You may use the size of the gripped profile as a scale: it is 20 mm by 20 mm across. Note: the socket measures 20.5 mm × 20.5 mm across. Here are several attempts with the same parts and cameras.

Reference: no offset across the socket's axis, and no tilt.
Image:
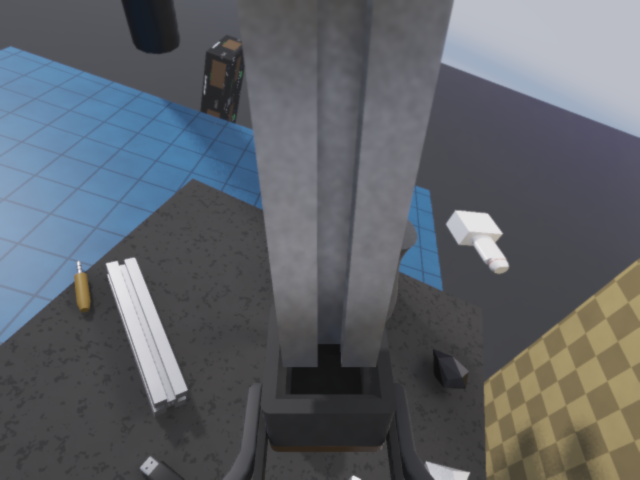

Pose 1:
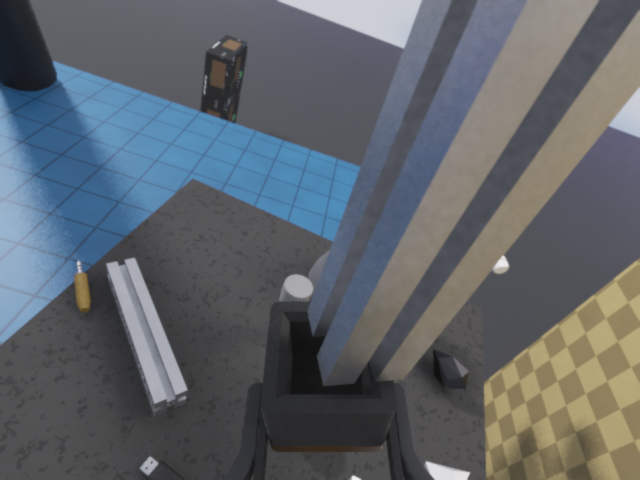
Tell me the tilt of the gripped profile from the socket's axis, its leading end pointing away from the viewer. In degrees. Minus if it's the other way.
-2

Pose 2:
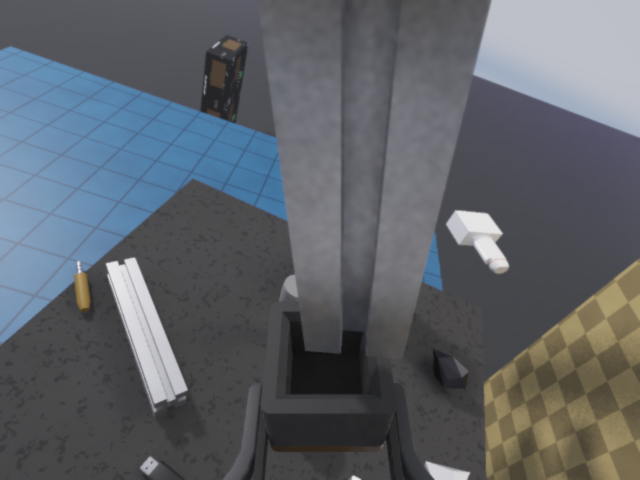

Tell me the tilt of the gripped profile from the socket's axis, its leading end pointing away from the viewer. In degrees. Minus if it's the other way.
3

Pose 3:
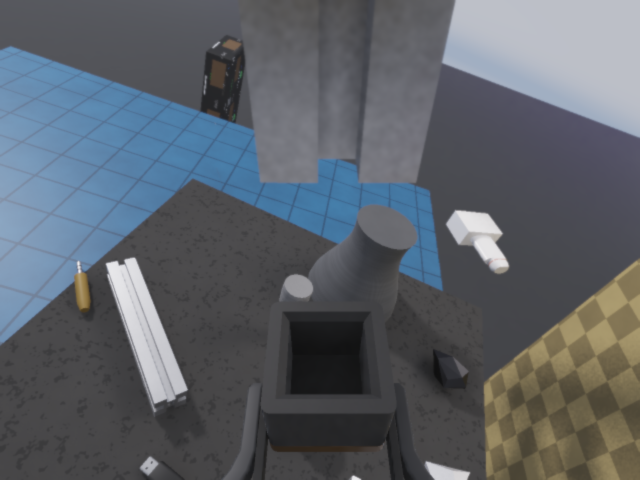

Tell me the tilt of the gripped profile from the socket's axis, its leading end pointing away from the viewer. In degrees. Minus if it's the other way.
0

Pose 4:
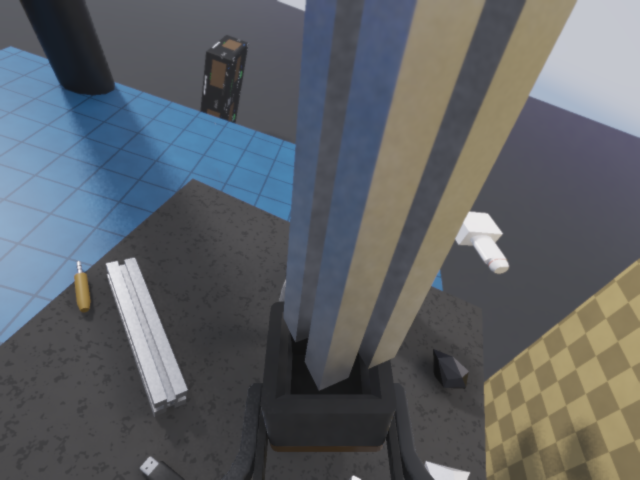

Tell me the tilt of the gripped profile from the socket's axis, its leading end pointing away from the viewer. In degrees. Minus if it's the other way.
1

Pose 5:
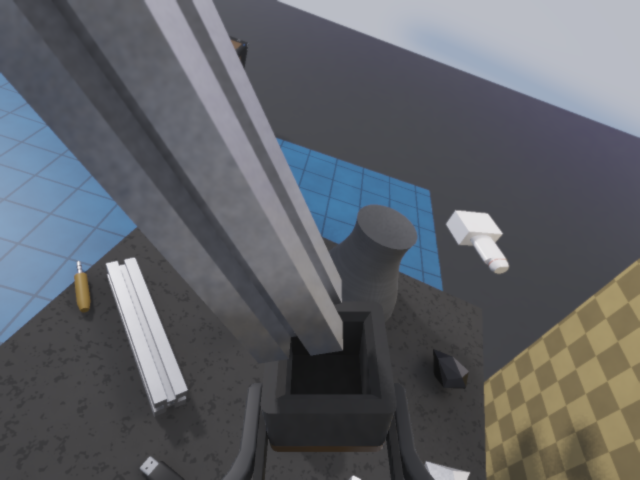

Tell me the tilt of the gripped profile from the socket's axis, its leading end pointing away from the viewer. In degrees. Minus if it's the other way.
-1

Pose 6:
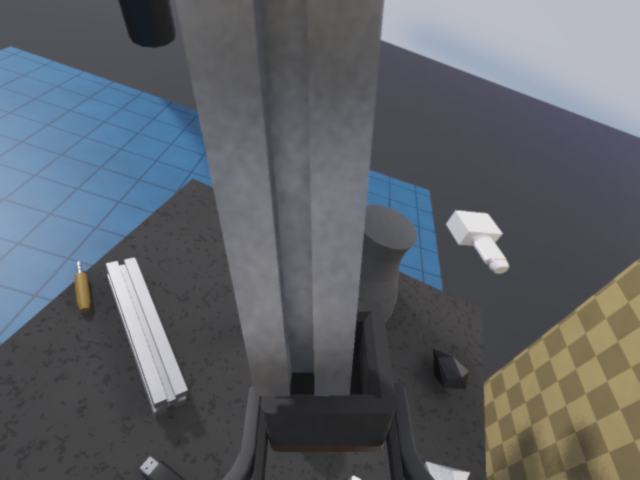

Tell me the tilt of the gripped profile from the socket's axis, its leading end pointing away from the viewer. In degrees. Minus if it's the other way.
-5
